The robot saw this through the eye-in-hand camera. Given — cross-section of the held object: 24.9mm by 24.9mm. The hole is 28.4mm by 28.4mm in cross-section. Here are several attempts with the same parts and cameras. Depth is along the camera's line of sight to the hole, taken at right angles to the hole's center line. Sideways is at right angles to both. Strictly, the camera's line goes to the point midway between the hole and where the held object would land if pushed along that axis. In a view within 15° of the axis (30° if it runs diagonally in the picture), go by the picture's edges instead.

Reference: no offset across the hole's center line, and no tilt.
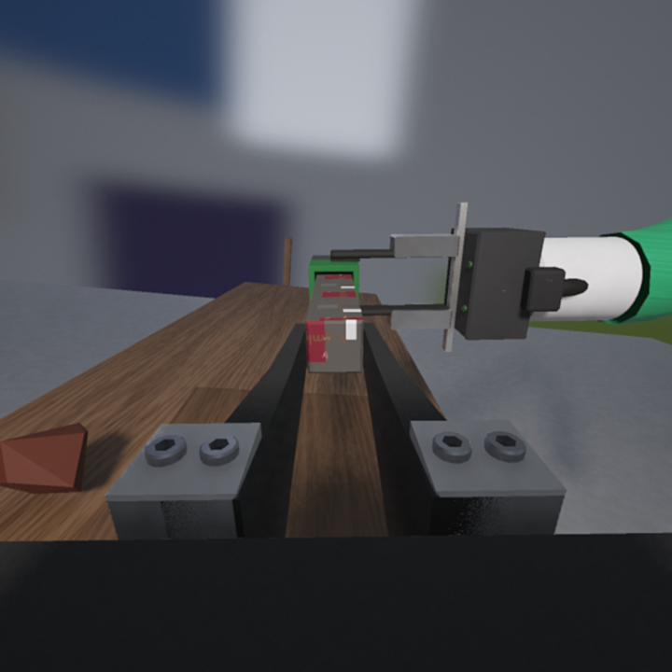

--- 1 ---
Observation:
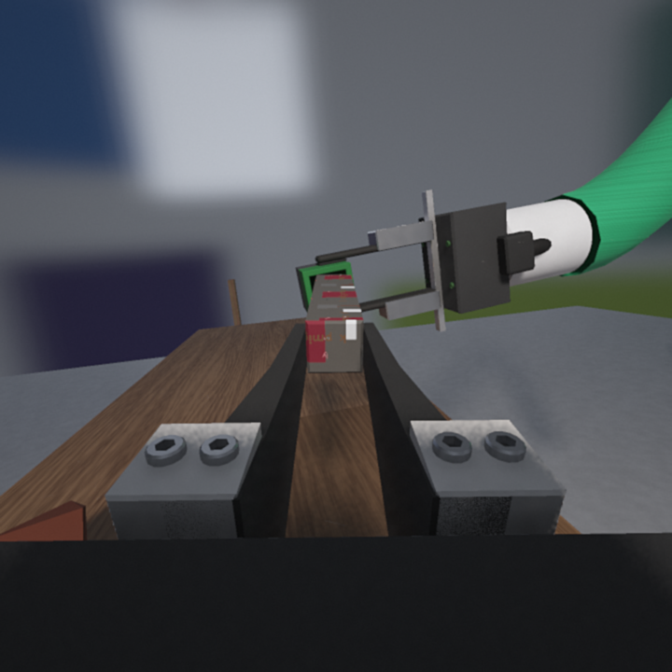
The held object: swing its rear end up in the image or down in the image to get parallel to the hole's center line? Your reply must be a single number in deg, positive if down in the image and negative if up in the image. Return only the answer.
-5.6
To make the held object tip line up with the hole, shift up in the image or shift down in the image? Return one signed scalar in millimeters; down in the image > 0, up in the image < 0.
1
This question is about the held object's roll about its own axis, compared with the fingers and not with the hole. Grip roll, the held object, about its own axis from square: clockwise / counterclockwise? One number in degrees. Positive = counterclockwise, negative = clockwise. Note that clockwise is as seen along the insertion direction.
0.0
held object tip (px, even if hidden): [334, 291]
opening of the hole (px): [331, 291]
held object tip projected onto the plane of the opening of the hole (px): [332, 290]

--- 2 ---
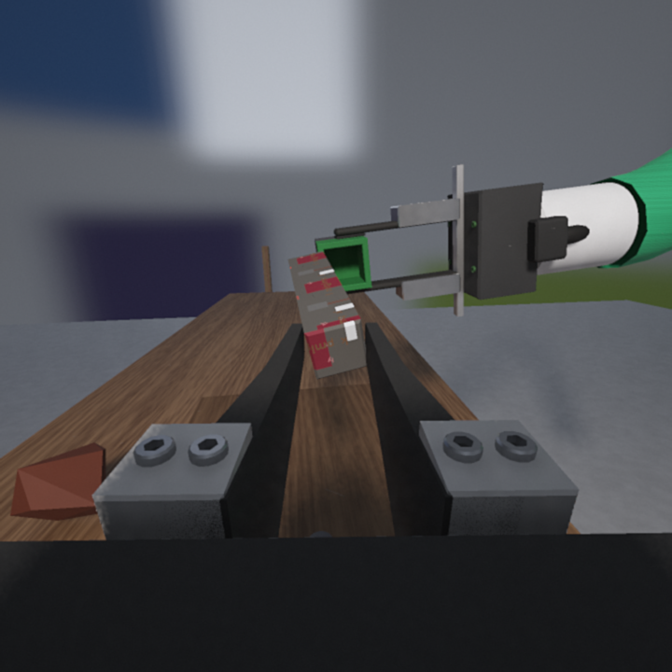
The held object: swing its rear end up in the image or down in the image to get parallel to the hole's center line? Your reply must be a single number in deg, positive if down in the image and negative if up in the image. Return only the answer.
-9.4
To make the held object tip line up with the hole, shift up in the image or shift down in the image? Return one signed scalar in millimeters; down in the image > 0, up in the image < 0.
-2
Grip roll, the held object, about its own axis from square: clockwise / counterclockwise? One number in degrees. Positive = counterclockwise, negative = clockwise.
10.2
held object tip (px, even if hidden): [308, 271]
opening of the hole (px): [345, 266]
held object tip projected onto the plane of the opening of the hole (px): [308, 269]

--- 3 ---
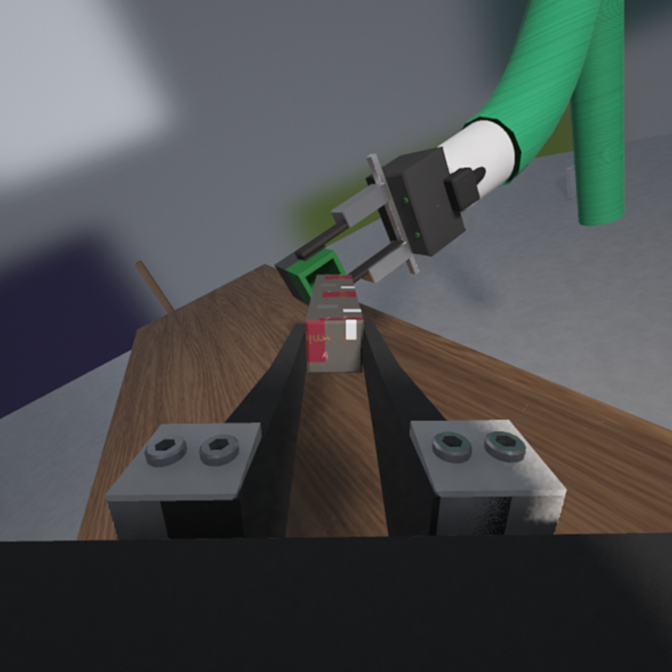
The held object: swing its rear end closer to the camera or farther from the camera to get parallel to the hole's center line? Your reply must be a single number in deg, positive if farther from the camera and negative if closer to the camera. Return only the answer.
24.1
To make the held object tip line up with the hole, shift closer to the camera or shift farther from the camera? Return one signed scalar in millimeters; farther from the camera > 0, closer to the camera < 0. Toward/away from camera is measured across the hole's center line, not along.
9
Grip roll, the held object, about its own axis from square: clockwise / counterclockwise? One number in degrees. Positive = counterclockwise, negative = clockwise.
0.0
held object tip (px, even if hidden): [334, 291]
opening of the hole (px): [327, 282]
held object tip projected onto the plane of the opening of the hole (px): [316, 283]

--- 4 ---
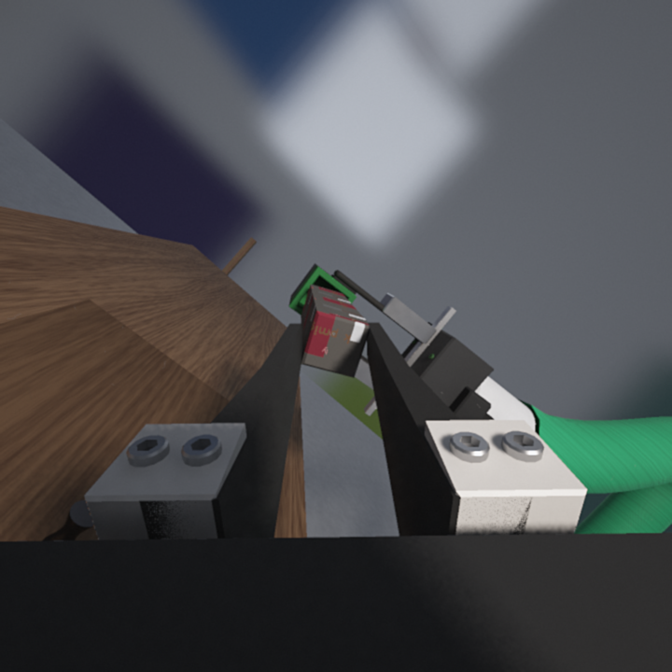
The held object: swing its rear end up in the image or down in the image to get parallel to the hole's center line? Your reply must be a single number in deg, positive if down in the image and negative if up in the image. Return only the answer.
0.0
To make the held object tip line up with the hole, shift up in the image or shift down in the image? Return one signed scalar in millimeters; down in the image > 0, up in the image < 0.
-2
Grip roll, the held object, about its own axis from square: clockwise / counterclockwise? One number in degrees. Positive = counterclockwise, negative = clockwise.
-17.8
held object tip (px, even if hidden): [321, 304]
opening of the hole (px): [323, 301]
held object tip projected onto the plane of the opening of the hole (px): [321, 303]

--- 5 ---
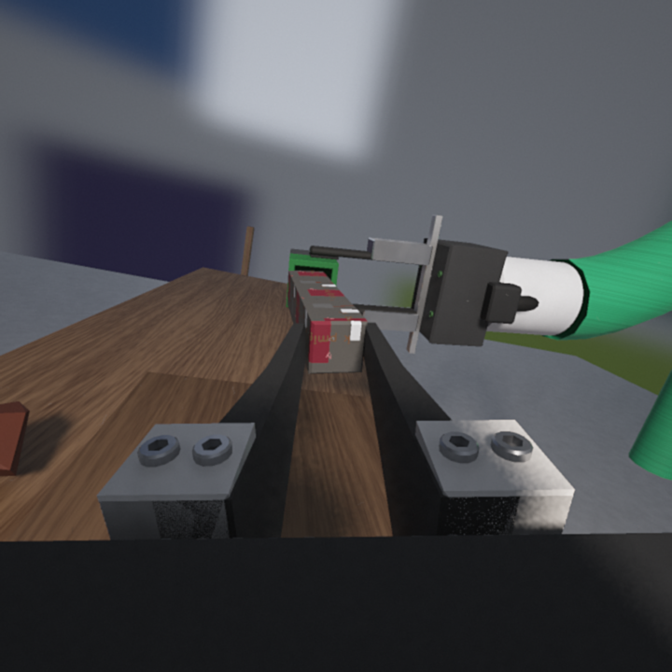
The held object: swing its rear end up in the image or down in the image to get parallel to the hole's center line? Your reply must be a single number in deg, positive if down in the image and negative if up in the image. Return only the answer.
-1.0
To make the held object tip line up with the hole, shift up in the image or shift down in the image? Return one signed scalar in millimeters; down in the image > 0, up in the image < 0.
1
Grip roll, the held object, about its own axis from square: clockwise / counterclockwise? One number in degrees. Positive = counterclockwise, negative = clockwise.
-5.0
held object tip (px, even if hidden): [304, 287]
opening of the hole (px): [312, 285]
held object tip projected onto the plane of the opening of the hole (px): [304, 284]

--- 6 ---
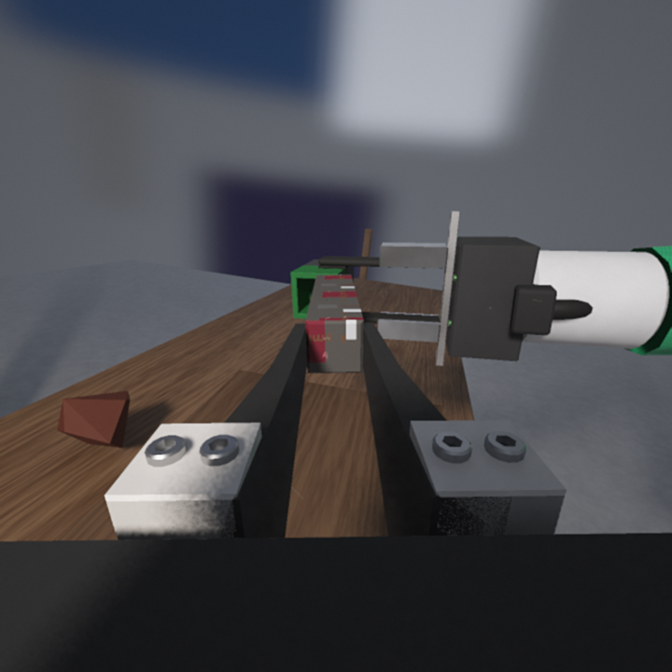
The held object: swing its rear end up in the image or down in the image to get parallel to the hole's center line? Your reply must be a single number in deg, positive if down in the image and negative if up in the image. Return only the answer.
1.6
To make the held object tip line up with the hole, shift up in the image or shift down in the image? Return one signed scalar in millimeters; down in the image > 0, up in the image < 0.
7
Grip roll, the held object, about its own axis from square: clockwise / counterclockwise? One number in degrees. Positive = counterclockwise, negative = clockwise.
0.0
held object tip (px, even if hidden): [334, 291]
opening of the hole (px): [314, 297]
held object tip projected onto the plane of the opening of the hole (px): [335, 289]

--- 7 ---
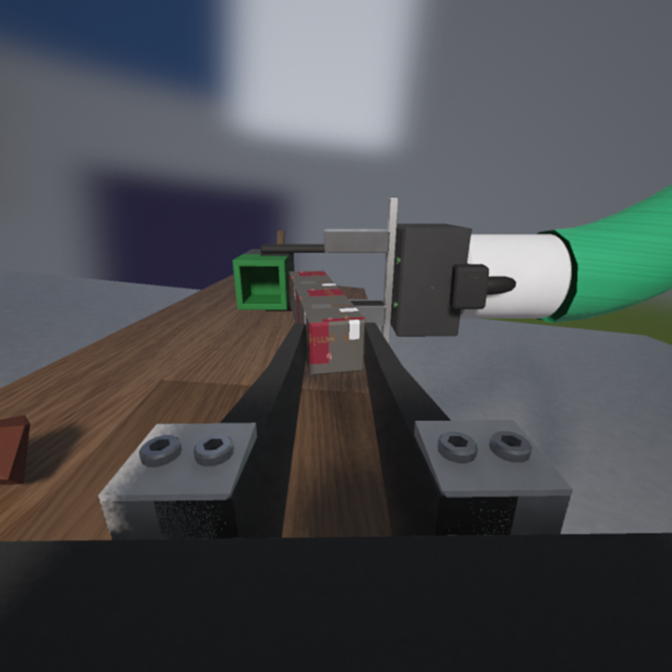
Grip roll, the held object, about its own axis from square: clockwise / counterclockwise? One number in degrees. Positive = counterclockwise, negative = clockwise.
-1.0
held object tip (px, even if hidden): [306, 287]
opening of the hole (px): [260, 285]
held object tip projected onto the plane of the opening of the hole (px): [306, 286]
